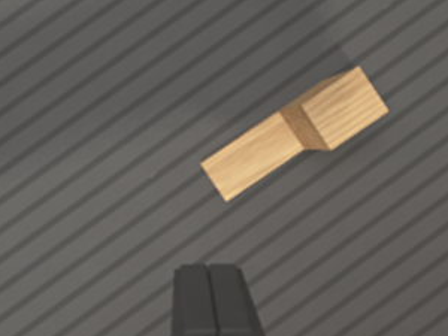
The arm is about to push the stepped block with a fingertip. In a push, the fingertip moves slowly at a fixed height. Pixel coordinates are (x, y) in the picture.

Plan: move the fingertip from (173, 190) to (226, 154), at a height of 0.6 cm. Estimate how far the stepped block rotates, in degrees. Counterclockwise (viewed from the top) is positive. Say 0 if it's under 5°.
0
